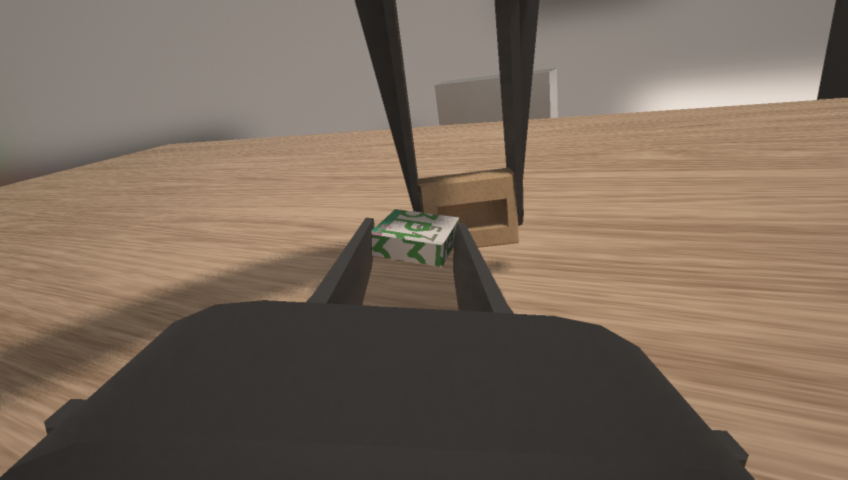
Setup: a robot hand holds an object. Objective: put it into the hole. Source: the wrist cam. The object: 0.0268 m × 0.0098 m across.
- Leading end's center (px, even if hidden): [426, 224]
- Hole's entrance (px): [473, 216]
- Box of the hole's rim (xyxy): [436, 198, 508, 234]
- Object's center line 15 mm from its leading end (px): [416, 237]
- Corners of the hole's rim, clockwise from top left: [436, 206], [506, 198], [508, 226], [440, 234]
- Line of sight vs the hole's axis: 15°
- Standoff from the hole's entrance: 5.1 mm
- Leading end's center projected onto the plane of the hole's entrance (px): [426, 220]
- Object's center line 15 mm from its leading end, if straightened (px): [426, 234]

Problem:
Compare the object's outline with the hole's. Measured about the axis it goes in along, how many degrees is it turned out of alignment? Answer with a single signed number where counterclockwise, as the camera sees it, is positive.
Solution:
-11 degrees

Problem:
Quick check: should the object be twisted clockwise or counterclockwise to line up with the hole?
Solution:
counterclockwise

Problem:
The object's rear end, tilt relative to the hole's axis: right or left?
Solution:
Left

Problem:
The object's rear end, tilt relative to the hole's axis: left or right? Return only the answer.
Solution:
Left

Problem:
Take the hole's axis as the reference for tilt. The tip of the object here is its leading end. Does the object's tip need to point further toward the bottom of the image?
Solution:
Yes

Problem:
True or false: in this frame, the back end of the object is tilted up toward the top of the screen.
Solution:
False

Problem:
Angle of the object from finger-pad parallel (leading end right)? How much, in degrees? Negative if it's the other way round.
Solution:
16

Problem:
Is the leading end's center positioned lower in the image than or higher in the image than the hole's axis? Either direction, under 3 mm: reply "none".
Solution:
none

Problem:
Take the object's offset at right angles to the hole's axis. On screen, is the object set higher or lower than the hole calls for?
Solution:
lower
